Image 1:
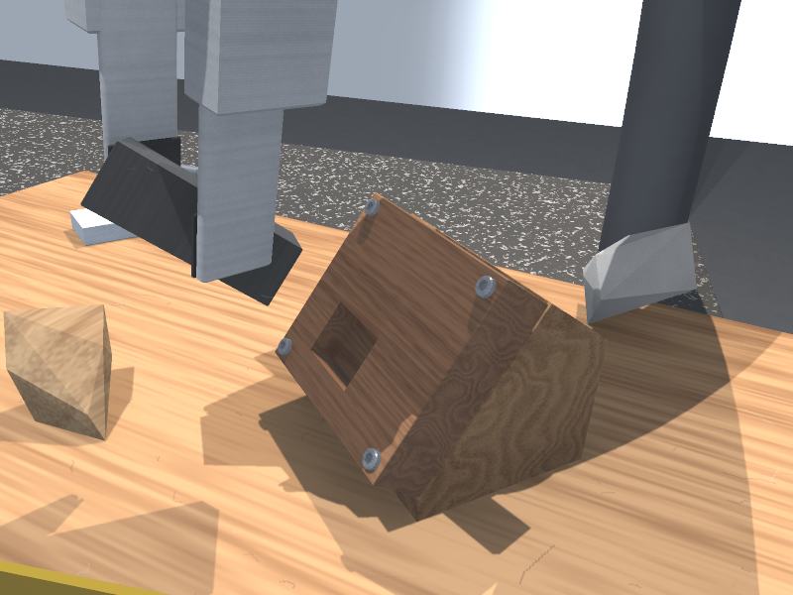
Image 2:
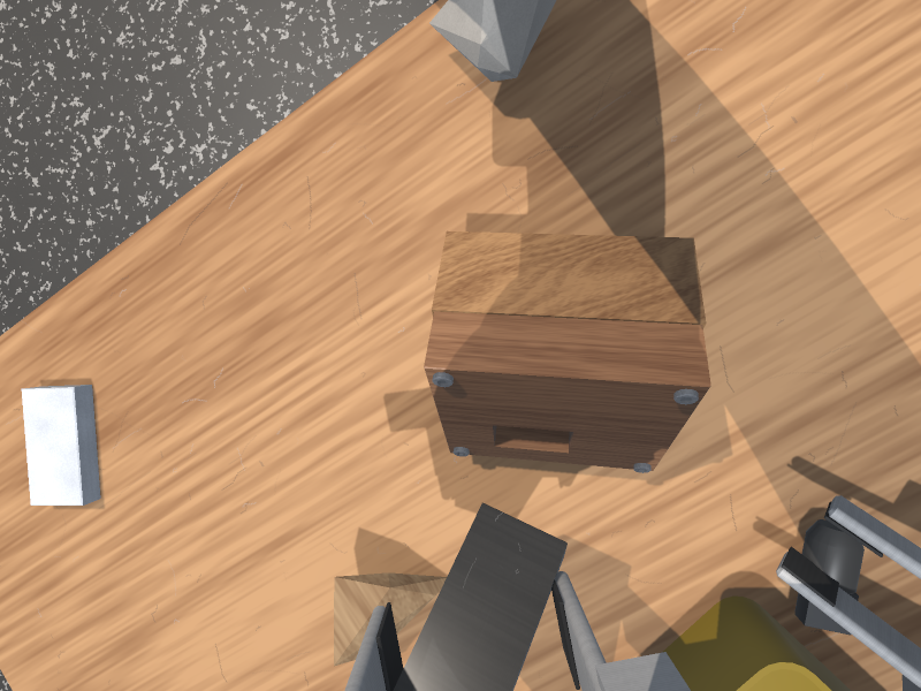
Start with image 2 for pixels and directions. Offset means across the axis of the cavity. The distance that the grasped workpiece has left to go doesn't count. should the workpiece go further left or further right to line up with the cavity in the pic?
further right
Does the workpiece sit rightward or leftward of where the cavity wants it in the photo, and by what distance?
Leftward, 0.8 mm
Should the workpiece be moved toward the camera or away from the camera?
away from the camera
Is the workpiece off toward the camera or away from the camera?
toward the camera
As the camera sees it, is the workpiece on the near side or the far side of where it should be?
the near side
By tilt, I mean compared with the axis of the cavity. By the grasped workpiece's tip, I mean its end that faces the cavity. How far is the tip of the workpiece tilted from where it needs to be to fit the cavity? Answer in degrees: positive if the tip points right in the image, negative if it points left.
+19.6°
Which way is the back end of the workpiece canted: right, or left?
It's canted left.
